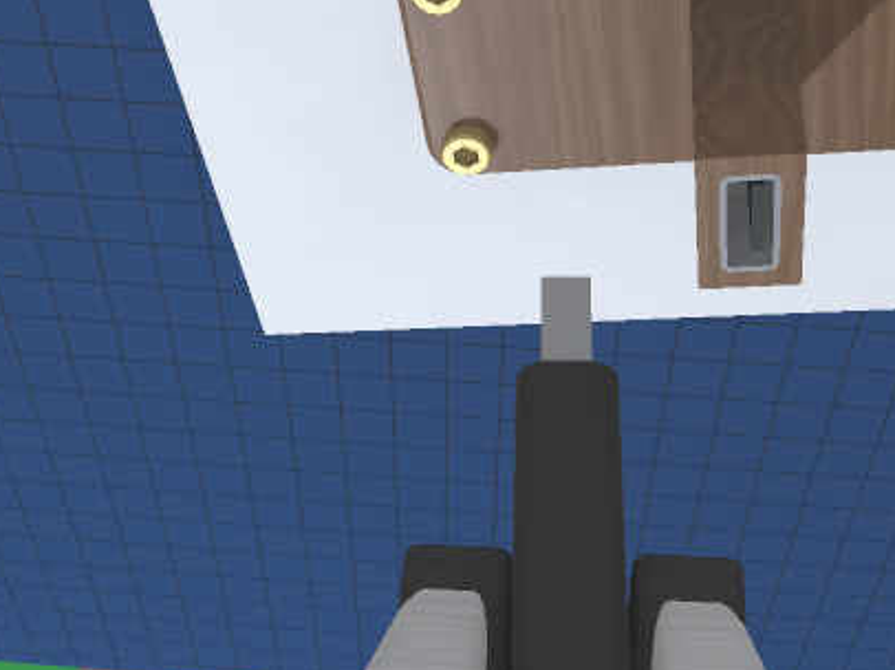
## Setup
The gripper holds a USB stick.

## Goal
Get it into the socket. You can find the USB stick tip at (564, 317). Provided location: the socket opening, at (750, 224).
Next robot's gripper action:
Swing the USB stick's back end 2.3° left and 3.1° to the near side, pivoting on its leading end. Turn it 6.1° counterclockwise, as seen from its back end. Shift the USB stick 18.5 mm right and 9.8 mm to the far side. Then slide it straight in.
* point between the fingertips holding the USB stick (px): (571, 588)
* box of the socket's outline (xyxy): [726, 178, 774, 267]
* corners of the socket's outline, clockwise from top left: (726, 181), (774, 178), (772, 265), (727, 267)
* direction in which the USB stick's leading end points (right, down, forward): [0.04, -0.80, 0.60]
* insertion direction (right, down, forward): [0.09, -0.76, 0.64]
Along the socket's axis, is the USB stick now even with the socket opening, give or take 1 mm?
no
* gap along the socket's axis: 22.8 mm
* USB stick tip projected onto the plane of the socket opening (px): (572, 160)
